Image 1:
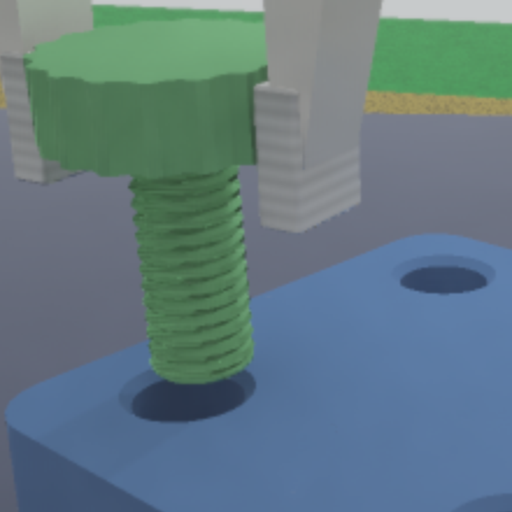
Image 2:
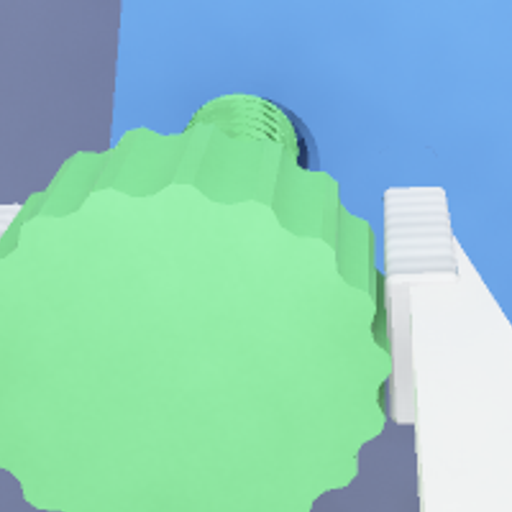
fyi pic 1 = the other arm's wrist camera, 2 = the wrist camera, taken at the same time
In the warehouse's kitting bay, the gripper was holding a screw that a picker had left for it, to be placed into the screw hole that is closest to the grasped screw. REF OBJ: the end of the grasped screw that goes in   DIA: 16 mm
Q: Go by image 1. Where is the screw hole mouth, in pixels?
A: (188, 389)

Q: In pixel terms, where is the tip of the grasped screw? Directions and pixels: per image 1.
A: (203, 360)

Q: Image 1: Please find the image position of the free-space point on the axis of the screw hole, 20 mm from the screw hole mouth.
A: (178, 266)

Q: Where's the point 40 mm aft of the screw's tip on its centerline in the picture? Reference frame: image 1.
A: (177, 109)

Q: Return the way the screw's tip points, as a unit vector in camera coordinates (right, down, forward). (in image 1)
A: [0.00, 0.93, 0.38]

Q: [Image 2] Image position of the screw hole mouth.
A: (247, 163)

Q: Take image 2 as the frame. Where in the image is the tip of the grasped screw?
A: (241, 144)

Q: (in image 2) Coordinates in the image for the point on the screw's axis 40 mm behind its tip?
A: (190, 320)

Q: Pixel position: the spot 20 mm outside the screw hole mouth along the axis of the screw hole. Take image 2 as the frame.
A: (226, 229)

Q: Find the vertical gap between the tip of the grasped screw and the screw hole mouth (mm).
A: 3 mm

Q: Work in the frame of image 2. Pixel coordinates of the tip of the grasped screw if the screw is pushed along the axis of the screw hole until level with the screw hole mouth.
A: (244, 136)

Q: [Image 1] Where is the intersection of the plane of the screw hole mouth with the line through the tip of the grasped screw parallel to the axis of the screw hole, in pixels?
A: (204, 378)

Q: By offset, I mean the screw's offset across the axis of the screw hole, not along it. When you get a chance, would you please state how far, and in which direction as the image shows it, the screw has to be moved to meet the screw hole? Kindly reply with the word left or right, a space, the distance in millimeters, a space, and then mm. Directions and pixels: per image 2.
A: right 2 mm

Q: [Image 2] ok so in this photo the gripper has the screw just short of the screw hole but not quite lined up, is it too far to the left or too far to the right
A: too far to the left

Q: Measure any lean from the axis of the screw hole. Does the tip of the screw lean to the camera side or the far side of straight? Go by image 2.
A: It leans to the camera side, by 2.5°.

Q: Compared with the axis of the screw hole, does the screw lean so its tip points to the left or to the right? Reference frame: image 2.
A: Left

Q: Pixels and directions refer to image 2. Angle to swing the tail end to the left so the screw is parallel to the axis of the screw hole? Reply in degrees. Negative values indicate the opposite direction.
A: +1.6

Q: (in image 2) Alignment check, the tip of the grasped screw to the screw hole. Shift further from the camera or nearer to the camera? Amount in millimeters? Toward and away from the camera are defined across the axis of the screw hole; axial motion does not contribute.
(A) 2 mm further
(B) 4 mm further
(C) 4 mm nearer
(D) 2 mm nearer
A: B

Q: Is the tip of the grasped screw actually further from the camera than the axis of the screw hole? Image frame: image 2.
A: No
